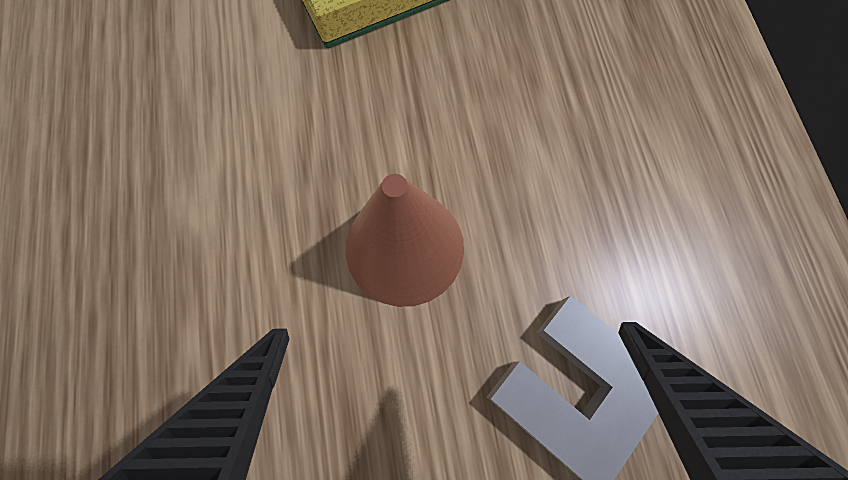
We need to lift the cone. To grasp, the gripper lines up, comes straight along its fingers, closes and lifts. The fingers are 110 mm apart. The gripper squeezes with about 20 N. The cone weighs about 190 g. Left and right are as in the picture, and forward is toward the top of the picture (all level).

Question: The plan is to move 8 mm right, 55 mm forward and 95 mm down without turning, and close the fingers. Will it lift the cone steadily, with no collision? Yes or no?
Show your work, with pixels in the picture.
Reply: Open fingertips: [360, 247] and [552, 243]
Their height above the table: 46 mm
Way in: clear.
The fingers overlap it by 15 mm from their tips.
They meet a corner or a slope.
That's too steep for friction to hold.
Answer: No

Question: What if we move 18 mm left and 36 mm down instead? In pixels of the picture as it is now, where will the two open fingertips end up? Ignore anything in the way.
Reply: [271, 340] and [539, 335]

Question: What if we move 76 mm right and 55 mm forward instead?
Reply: [509, 180] and [809, 175]

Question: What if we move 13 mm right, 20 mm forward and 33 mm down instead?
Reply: [346, 290] and [611, 285]

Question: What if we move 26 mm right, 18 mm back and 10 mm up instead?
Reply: [361, 393] and [727, 385]

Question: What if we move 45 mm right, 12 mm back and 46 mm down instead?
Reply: [424, 370] and [683, 365]

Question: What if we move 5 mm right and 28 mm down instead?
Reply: [323, 338] and [603, 333]

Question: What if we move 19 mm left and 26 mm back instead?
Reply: [221, 416] and [569, 409]
